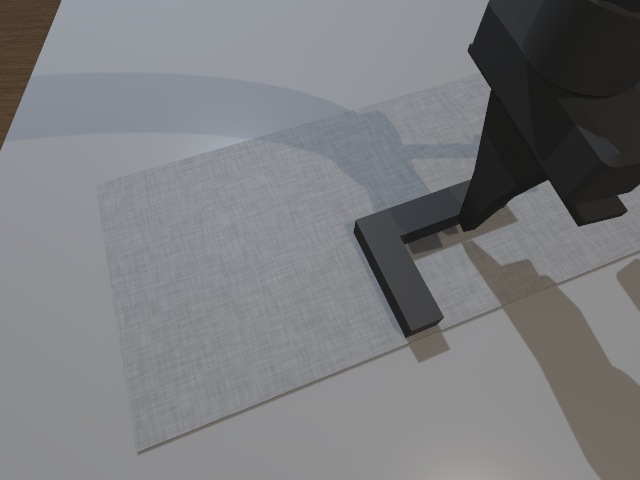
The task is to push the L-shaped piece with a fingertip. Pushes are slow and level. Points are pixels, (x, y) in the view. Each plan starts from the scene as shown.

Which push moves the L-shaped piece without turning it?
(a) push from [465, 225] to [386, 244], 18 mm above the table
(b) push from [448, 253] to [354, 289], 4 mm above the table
(a)

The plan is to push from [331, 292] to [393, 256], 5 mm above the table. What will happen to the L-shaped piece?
It slides along with almost no turn.

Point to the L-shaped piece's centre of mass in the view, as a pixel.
[423, 237]
